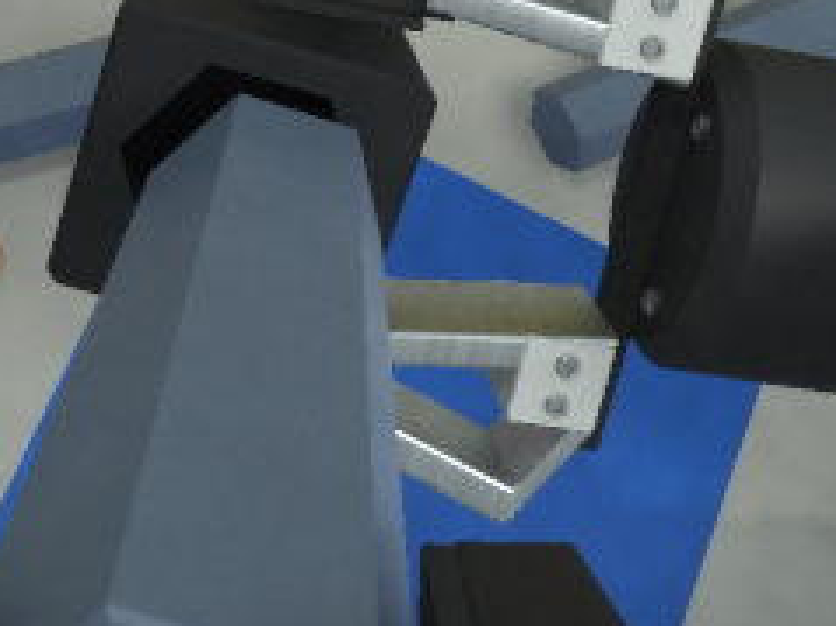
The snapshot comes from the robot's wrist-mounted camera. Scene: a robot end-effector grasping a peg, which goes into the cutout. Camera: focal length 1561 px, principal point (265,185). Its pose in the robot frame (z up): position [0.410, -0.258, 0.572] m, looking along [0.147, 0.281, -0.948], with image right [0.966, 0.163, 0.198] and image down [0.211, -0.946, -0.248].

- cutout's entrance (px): (239,181)
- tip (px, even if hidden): (266,206)
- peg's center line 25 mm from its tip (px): (258,261)
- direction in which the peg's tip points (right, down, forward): [0.04, -0.29, 0.96]
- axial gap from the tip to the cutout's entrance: 4.0 mm
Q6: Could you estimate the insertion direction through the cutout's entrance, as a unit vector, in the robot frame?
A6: [0.06, 0.55, -0.83]
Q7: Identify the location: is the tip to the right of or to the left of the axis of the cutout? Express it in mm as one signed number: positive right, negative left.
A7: 4.2
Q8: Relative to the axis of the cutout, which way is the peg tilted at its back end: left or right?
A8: left
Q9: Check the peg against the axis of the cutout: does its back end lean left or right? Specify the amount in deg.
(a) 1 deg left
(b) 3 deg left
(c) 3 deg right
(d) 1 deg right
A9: b
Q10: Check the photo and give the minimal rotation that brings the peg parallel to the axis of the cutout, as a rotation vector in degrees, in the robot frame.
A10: [0, 3, 2]
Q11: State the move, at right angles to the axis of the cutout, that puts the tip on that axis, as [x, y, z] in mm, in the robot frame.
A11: [-4.8, 1.7, 0.8]
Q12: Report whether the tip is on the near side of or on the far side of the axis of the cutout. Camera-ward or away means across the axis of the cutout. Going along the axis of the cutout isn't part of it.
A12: far side
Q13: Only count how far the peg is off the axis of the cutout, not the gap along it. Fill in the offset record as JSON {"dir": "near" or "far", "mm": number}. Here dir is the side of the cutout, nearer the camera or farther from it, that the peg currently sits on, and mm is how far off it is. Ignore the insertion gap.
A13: {"dir": "far", "mm": 3.1}
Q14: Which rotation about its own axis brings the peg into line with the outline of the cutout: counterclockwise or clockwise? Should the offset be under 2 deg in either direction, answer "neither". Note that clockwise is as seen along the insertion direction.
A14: neither
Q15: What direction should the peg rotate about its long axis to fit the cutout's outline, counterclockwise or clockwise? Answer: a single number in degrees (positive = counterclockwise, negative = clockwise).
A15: 0
